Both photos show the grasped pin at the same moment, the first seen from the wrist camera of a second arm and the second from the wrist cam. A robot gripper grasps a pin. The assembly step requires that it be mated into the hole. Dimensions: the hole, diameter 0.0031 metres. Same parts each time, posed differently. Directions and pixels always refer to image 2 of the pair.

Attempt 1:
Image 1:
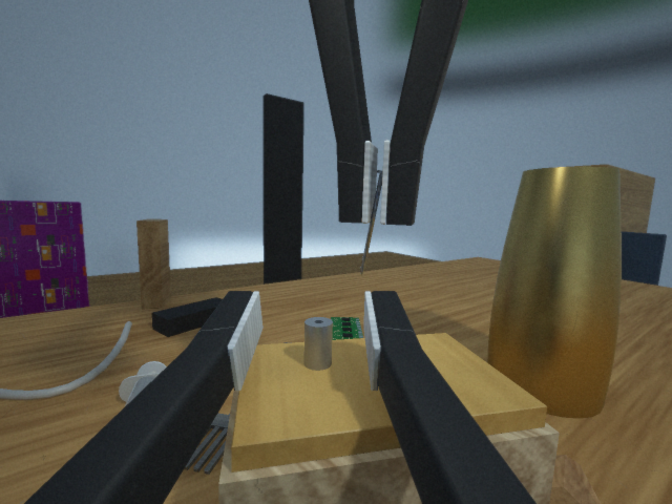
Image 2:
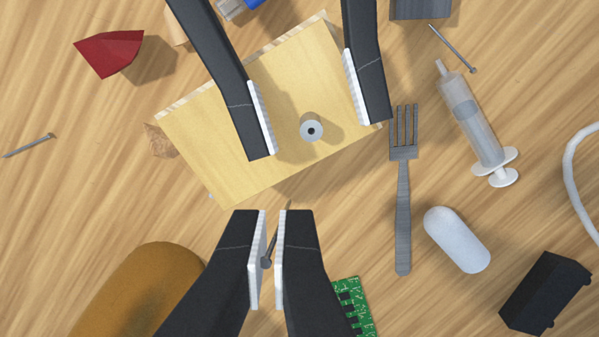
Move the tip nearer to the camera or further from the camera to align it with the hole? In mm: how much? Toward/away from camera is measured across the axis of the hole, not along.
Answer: Nearer, 25.5 mm

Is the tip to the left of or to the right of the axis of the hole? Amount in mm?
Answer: Left, 8.9 mm
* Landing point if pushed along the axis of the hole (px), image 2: (291, 186)

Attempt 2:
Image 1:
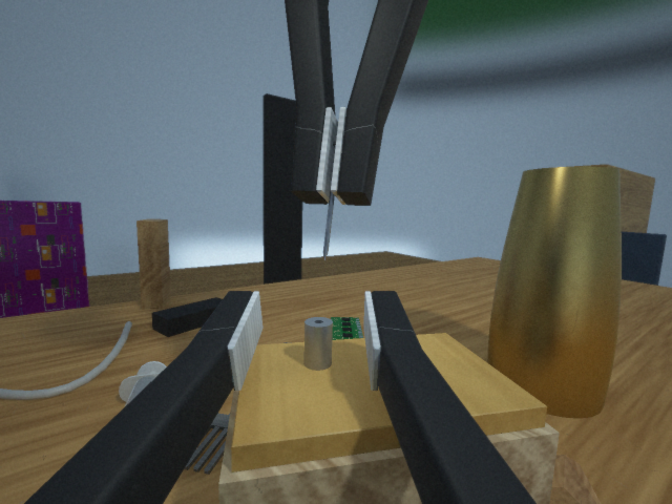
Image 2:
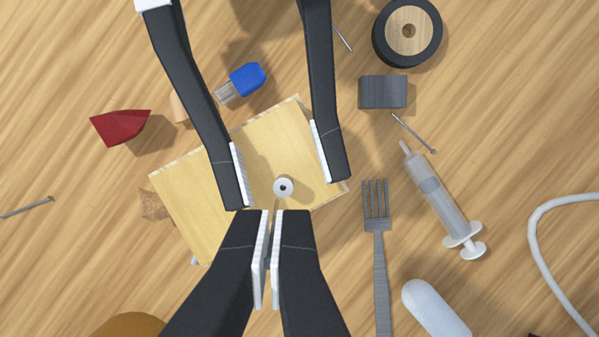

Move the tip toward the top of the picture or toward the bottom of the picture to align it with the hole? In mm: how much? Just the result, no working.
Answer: Up, 1.0 mm

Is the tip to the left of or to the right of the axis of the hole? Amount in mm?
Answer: Left, 1.3 mm
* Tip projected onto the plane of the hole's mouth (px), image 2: (280, 189)

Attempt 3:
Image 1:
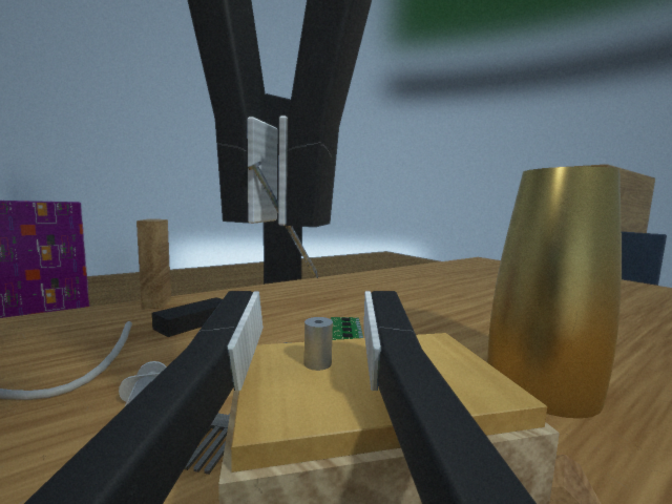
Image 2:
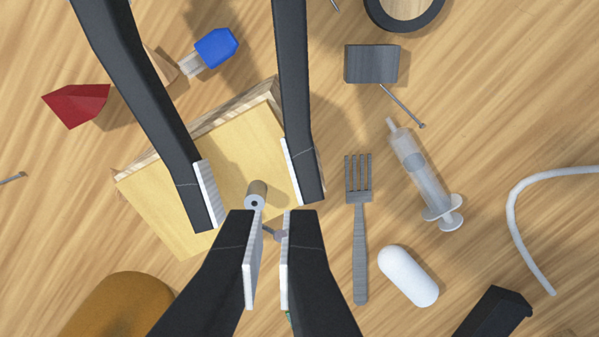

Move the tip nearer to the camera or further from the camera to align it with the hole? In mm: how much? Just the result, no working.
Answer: Further, 0.9 mm

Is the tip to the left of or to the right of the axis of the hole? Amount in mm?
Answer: Right, 0.1 mm
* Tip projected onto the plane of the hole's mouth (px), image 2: (254, 201)

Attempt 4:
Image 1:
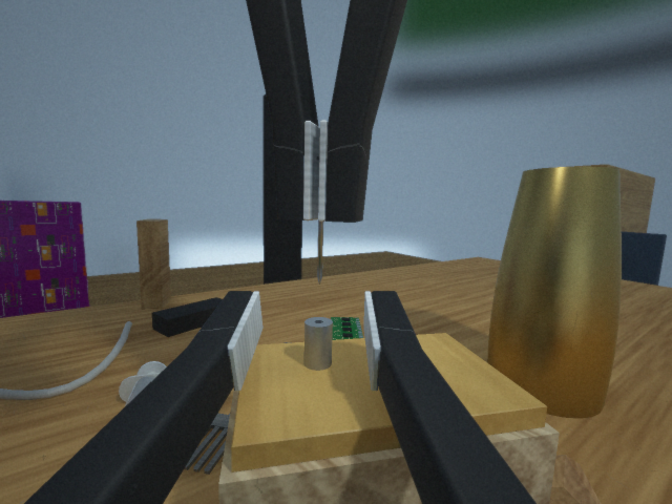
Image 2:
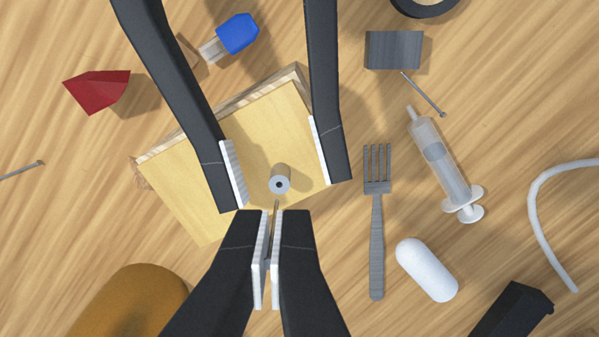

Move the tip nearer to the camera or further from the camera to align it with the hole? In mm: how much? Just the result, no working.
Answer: 0.0 mm

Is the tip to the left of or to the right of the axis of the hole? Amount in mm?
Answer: 0.0 mm
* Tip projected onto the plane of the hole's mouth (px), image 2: (279, 184)
